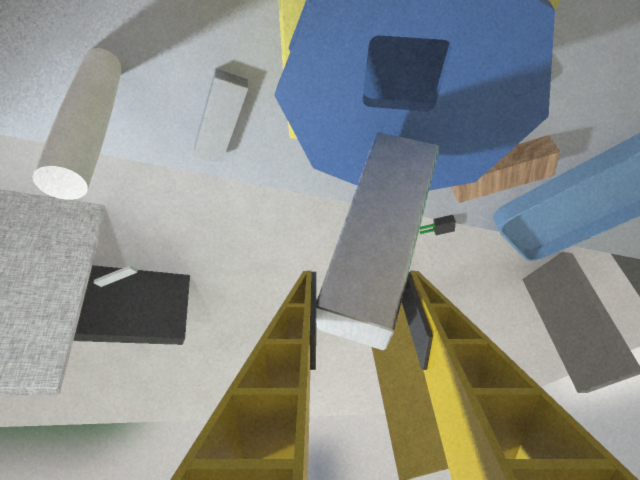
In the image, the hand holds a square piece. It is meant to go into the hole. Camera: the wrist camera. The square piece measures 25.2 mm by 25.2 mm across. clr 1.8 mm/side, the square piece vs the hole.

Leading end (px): (403, 159)
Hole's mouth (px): (404, 76)
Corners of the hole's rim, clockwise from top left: (369, 34), (454, 40), (433, 112), (361, 106)
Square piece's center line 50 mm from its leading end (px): (371, 263)
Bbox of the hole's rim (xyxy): [361, 34, 454, 112]
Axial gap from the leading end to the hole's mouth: 12 mm
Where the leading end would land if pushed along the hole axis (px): (402, 139)
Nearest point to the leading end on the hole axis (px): (404, 95)
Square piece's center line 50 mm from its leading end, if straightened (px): (405, 259)
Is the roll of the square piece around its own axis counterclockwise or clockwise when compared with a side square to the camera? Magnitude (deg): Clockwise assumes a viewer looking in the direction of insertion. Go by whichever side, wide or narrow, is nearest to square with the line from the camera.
Counterclockwise, 2.5°
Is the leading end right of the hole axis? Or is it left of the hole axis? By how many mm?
Left, 1 mm
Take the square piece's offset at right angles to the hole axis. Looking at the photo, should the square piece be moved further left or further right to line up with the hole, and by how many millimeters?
Further right, 1 mm
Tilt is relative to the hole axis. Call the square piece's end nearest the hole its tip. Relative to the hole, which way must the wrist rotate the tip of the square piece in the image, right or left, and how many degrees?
Left, 13.5 degrees
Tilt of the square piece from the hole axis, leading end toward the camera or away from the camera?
Toward
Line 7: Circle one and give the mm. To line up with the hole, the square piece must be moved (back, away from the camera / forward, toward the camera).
Forward, toward the camera, 29 mm
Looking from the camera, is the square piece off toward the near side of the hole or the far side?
Far side
